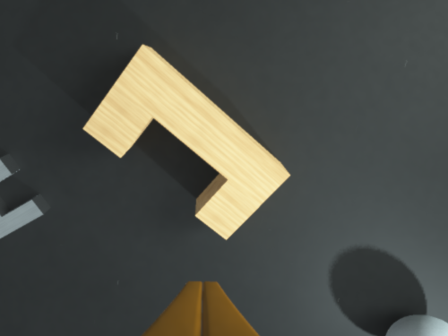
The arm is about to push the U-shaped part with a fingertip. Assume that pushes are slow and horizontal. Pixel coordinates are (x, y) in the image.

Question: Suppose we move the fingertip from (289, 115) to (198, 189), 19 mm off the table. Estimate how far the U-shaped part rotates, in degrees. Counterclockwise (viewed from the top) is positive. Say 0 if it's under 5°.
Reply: -41
